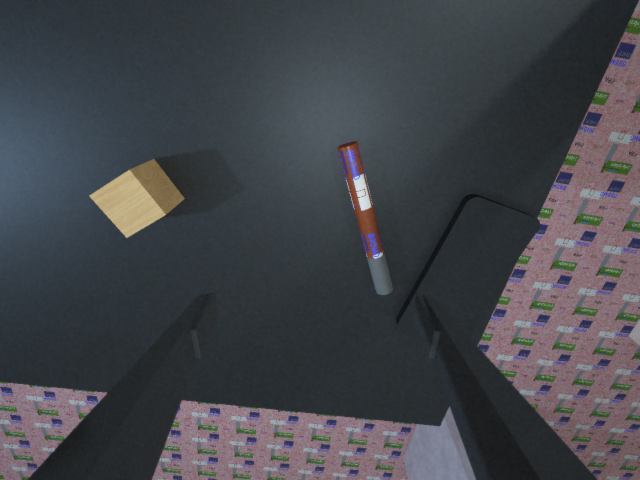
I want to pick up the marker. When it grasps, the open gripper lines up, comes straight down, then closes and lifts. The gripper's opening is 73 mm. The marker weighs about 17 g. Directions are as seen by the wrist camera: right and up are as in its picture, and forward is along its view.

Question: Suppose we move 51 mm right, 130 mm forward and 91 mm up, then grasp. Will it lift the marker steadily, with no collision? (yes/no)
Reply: no
